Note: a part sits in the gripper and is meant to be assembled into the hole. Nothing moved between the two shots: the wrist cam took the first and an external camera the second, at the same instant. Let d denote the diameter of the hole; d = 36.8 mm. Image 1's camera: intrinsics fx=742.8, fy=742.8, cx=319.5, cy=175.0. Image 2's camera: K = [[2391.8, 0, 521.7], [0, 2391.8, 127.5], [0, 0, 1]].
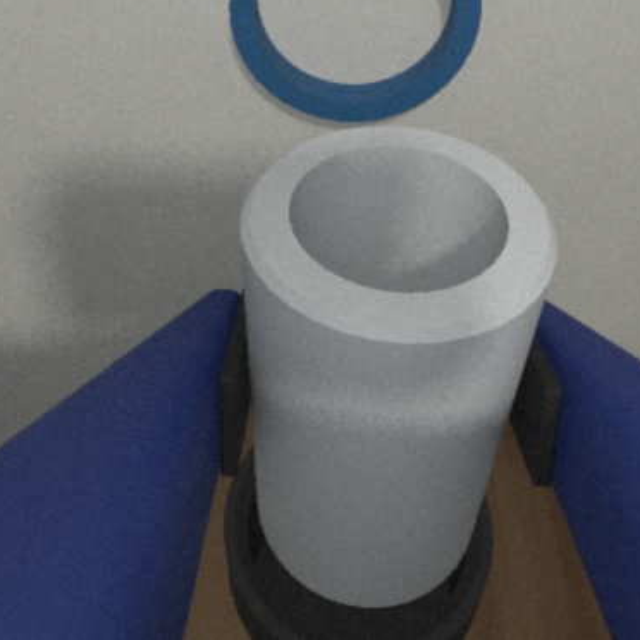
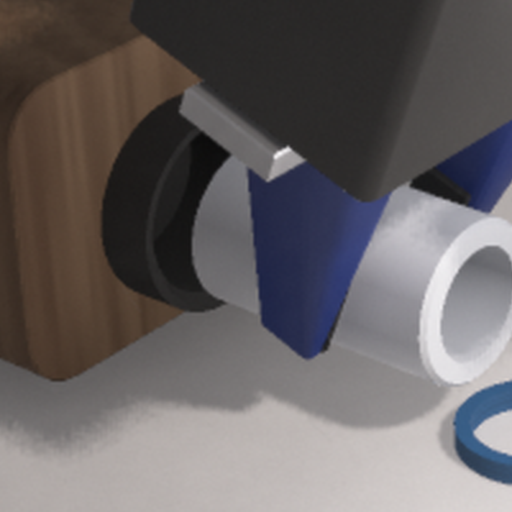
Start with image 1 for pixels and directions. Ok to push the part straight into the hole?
Yes. It's lined up and straight, so guide it straight in.
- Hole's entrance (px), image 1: (357, 515)
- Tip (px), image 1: (365, 491)
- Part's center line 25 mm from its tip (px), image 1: (376, 397)
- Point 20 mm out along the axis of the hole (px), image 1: (364, 449)
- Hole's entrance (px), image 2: (221, 210)
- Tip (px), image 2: (249, 221)
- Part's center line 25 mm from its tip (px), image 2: (342, 254)
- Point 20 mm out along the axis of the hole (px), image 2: (293, 236)
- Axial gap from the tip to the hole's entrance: 8.7 mm
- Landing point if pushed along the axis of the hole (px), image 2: (218, 209)
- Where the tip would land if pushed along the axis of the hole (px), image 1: (362, 517)
